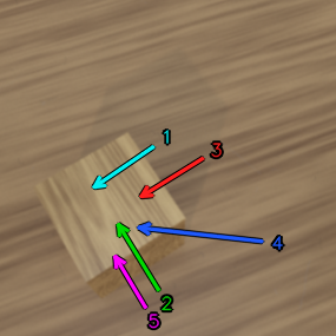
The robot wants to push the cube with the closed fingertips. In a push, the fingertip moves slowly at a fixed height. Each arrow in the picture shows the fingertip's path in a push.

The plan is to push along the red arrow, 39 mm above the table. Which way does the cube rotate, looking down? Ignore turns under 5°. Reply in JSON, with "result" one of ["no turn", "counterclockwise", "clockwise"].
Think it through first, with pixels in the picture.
The push goes from (202, 158) to (141, 196).
In the picture, it goes mostly left.
The center of mass is at (114, 217). Projected to the push's height, it's at (112, 213).
The push's line passes through the center of mass.
Pushing left, through the center of mass, slides it with almost no turn.
Answer: {"result": "no turn"}
